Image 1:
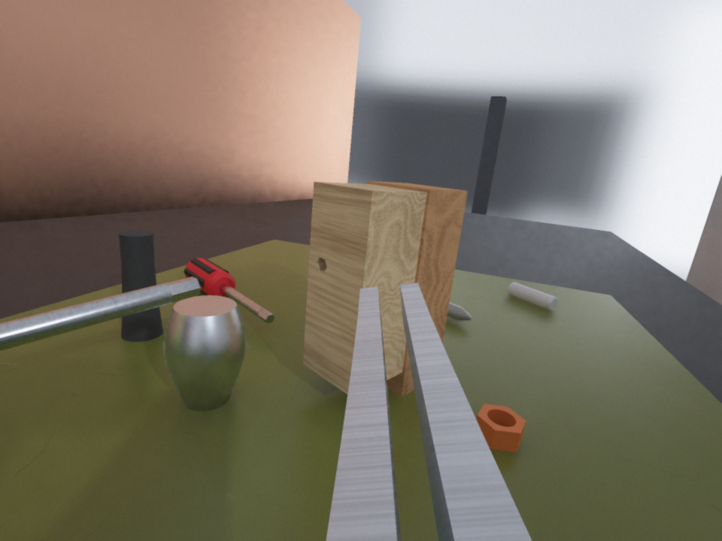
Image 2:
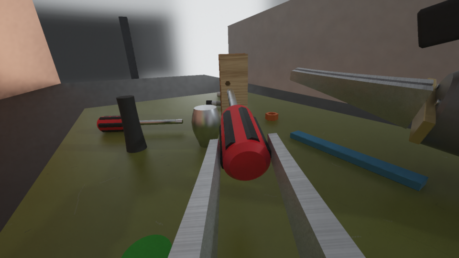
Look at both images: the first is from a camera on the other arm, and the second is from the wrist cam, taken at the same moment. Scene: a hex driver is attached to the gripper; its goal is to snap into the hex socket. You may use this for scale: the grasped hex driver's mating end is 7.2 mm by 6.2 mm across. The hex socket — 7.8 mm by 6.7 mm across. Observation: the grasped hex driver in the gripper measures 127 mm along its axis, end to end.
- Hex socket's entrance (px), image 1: (321, 265)
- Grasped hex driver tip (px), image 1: (197, 285)
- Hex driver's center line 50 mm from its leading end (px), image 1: (15, 333)
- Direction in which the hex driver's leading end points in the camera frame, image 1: [0.71, -0.23, 0.67]
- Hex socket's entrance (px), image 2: (227, 83)
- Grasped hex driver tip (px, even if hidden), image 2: (230, 91)
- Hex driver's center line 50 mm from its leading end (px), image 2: (234, 107)
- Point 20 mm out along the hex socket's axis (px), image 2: (228, 85)
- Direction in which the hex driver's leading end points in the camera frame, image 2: [-0.06, -0.46, 0.89]
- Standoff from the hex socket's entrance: 57.5 mm
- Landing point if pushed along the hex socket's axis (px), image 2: (227, 84)
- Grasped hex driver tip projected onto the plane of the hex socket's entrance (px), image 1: (321, 266)
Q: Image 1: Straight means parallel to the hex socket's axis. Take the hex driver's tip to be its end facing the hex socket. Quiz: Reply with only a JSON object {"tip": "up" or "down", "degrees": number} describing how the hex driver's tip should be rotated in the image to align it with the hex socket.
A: {"tip": "down", "degrees": 6}
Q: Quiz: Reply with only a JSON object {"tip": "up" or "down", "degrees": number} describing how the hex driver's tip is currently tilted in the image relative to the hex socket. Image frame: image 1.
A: {"tip": "up", "degrees": 6}
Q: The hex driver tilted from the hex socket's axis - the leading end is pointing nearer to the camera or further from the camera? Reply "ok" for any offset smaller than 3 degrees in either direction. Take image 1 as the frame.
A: ok
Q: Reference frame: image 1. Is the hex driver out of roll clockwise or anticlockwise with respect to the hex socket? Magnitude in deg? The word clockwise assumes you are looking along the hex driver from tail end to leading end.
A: Anticlockwise, 5 degrees
